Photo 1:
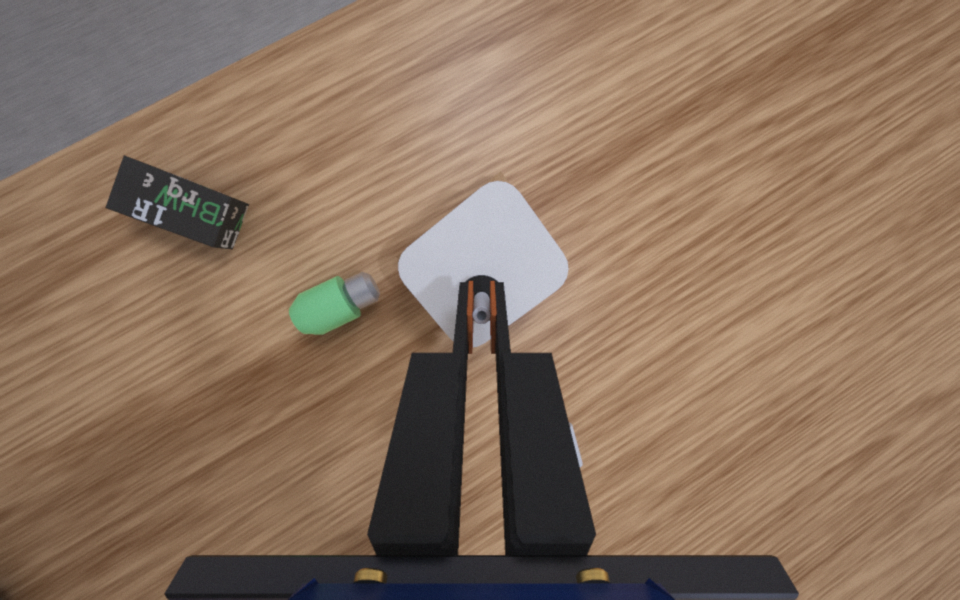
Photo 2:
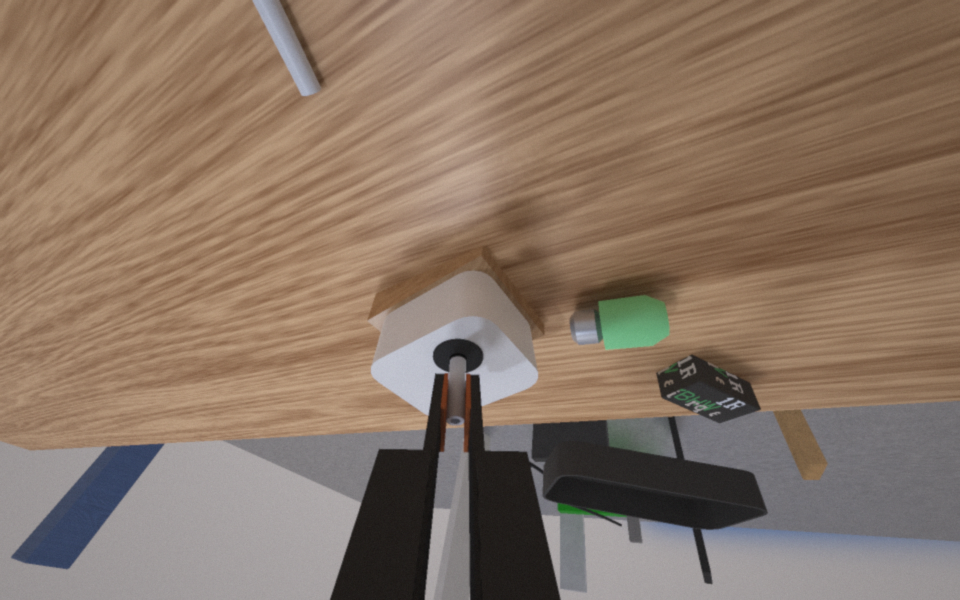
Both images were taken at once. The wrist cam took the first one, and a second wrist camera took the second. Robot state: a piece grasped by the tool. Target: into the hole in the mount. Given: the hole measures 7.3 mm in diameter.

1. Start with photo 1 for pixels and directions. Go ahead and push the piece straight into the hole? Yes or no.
Yes. It's lined up and straight, so slide it straight in.
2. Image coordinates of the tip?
(481, 299)
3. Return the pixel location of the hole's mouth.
(481, 299)
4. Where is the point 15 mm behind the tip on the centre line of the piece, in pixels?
(481, 307)
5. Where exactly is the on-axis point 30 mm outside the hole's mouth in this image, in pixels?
(481, 317)
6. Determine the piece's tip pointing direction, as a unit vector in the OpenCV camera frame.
[0.00, -0.23, 0.97]
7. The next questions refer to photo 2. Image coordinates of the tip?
(457, 361)
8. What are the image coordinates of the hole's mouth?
(458, 358)
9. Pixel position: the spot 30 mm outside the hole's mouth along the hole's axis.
(455, 425)
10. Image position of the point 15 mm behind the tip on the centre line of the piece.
(456, 392)
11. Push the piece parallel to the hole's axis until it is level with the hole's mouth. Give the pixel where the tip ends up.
(458, 359)
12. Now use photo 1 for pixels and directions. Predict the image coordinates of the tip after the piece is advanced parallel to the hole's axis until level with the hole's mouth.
(481, 298)
